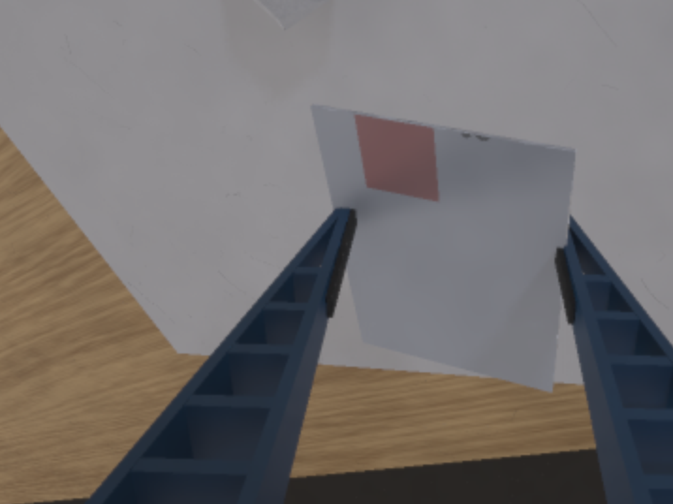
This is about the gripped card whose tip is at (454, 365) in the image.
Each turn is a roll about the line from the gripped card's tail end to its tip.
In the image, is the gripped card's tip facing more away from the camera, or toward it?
Away
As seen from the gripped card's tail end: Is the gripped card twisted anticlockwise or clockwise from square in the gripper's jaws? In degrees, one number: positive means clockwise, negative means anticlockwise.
16
